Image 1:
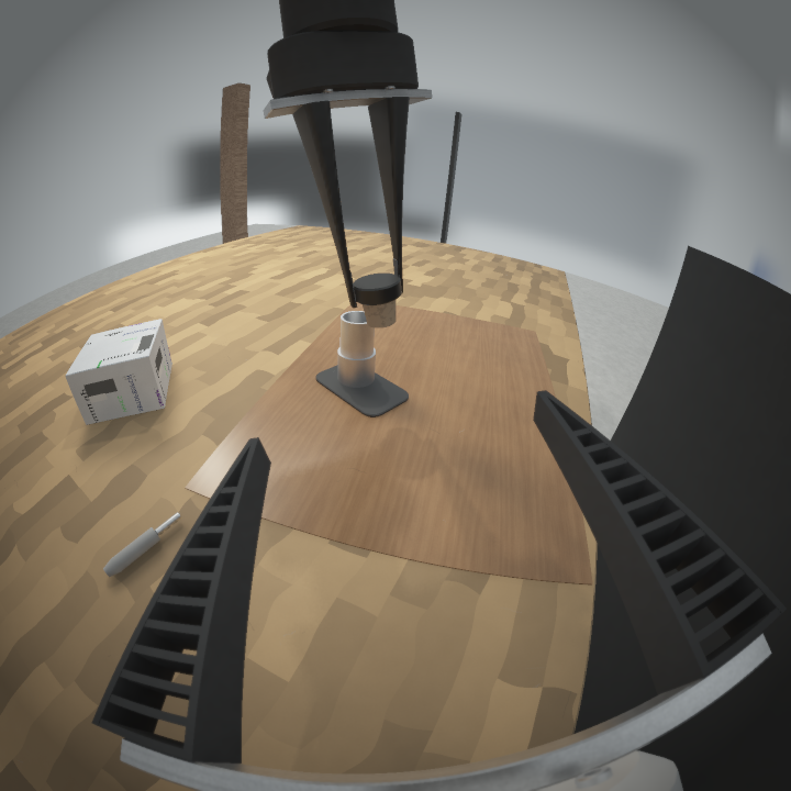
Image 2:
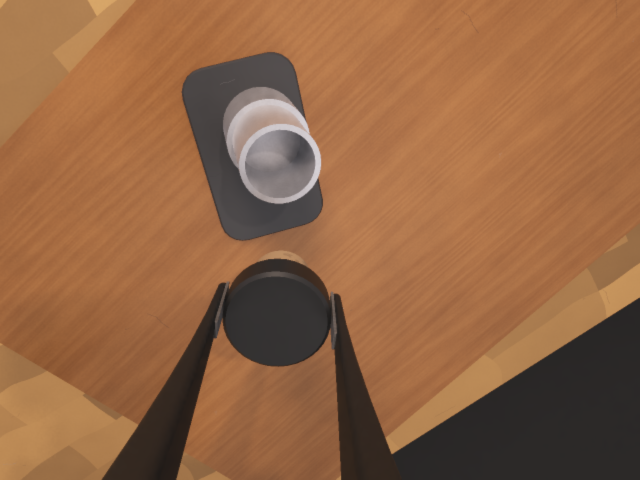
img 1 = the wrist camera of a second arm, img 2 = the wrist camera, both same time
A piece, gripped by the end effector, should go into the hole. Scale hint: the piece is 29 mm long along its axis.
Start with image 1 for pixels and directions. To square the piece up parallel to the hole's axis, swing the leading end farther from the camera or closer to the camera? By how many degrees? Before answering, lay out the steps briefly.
If it were straight, the piece would be seen about 67° from end-on
It's seen about 64° from end-on
Its back end leans 67 - 64 = 3° closer to the camera, so its leading end points farther from the camera
Final answer: 3° closer
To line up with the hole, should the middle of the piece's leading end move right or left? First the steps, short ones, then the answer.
Leading end at (381, 321), hole at (358, 317)
Gap along the axis ≈ 10.4 mm
Pushed straight in, it lands at (380, 335)
Its miss has a component of 23.6 px right
Scale that way ≈ 1.41 px/mm
Offset = 23.6 / 1.41 = 16.7 mm
Final answer: Left
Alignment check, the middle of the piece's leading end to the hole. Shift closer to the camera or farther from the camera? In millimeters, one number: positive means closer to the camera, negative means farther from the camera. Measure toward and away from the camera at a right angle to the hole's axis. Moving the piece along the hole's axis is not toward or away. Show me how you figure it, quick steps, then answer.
Image 1: leading end at (381, 321), hole at (358, 317)
Image 2: leading end at (281, 277), hole at (280, 164)
Let g be the gap along the axis, d the offset away from image 1's camera, and s the offset to the right in image 1
s ≈ 16.7 mm
In image 1 it looks -2.2 mm out along the axis: 0.92 g + 0.38 d - 0.01 s = -2.2
In image 2 it looks -16.1 mm across the axis (right is positive): 0.83 d + 0.56 s = -16.1
Solving: g = 10.5 mm, d = -30.7 mm
Final answer: -30.7
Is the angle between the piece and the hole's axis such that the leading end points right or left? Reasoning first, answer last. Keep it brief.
Leading end at (381, 321)
20 mm back along its center line: (377, 293)
If it were straight, that would be at (383, 292)
The difference has a component of 6.0 px left
At about 1.58 px/mm, that's 6.0 / 1.58 = 3.8 mm
Its back end leans asin(3.8 / 20) = 11° that way, so its leading end points right
Final answer: Right
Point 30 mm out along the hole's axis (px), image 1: (359, 278)
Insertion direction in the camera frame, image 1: [-0.08, 0.82, 0.57]
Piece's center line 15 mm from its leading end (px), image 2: (279, 299)
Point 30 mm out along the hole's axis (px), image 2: (296, 197)
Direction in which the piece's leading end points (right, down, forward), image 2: [-0.02, -0.37, 0.93]
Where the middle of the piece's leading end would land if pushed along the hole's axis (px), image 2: (276, 263)
